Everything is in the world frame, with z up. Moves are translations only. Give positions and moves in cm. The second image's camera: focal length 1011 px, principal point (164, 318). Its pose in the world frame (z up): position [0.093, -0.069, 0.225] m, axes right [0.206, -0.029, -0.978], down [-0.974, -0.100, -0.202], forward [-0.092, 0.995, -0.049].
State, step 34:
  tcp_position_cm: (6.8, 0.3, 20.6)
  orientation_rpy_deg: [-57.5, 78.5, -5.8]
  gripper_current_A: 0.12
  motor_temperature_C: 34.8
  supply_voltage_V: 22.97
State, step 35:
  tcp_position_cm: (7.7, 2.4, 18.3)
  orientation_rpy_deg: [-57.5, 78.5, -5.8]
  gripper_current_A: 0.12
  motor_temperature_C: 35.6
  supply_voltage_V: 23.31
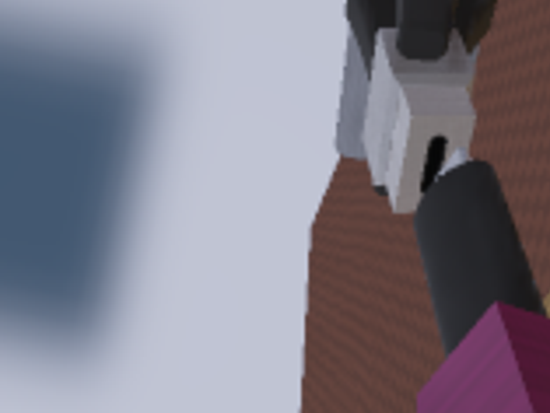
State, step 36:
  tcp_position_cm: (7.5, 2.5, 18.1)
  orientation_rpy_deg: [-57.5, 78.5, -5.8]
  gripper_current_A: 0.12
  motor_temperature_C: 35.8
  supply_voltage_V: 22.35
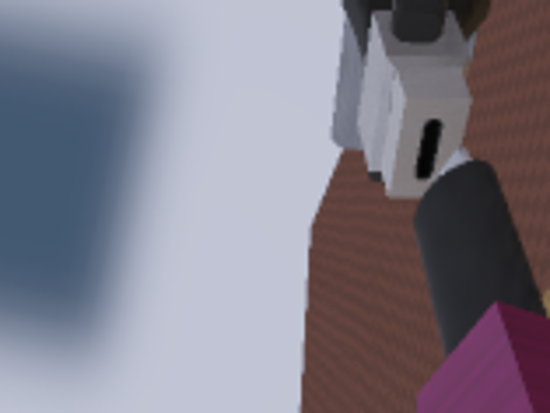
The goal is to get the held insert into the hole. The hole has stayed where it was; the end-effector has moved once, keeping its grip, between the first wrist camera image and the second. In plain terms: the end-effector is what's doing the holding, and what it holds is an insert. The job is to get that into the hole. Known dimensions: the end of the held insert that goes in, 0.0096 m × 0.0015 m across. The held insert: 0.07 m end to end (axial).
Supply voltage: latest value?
22.35 V

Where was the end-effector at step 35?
(7.7, 2.4, 18.3)
